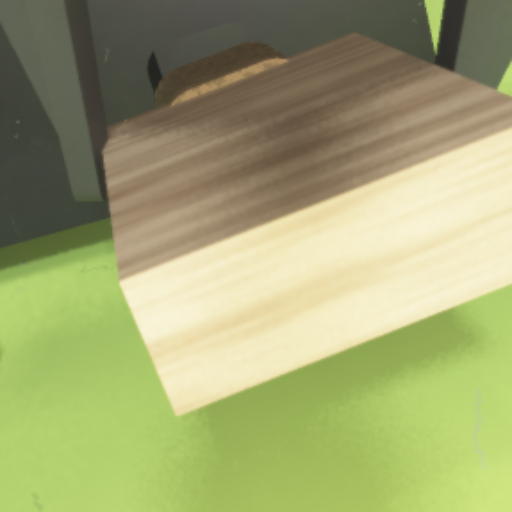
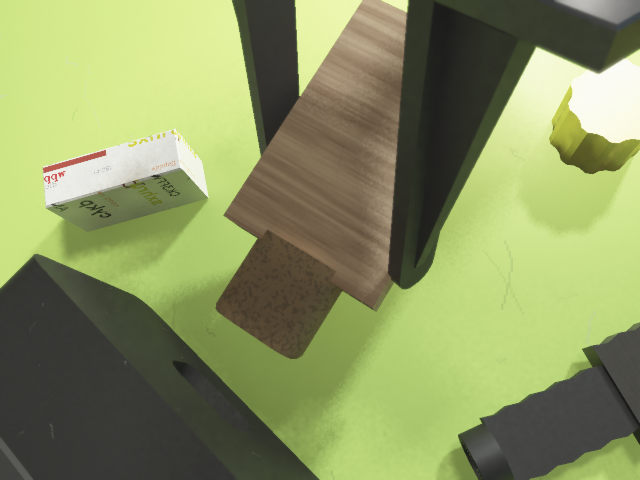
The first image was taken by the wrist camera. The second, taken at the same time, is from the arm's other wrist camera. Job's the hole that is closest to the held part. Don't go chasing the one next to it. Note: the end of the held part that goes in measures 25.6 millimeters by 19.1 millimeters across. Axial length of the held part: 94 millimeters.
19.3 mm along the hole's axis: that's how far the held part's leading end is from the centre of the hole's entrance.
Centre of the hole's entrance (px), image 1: (212, 75)
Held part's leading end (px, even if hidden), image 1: (224, 101)
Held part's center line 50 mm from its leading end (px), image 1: (275, 163)
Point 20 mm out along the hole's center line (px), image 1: (213, 105)
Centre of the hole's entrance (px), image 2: (212, 395)
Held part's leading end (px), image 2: (257, 333)
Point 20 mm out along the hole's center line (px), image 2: (264, 337)
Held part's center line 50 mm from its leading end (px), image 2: (356, 176)
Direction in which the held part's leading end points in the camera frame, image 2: [-0.53, 0.84, -0.08]
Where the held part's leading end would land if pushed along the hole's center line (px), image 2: (206, 389)
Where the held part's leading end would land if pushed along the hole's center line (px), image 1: (222, 72)
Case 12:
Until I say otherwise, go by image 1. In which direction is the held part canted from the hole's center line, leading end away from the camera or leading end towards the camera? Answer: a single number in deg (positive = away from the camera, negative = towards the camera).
8
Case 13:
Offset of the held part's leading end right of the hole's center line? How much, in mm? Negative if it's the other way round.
2
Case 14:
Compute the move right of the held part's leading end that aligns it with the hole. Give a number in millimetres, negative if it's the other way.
-2
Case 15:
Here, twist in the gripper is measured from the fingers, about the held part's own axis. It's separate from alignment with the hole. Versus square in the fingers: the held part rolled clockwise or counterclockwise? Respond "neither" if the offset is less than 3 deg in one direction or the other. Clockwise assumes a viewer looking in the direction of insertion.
Counterclockwise
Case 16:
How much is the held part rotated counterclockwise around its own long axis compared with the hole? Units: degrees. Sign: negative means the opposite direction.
3
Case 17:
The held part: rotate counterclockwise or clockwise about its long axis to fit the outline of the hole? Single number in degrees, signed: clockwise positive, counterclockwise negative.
3
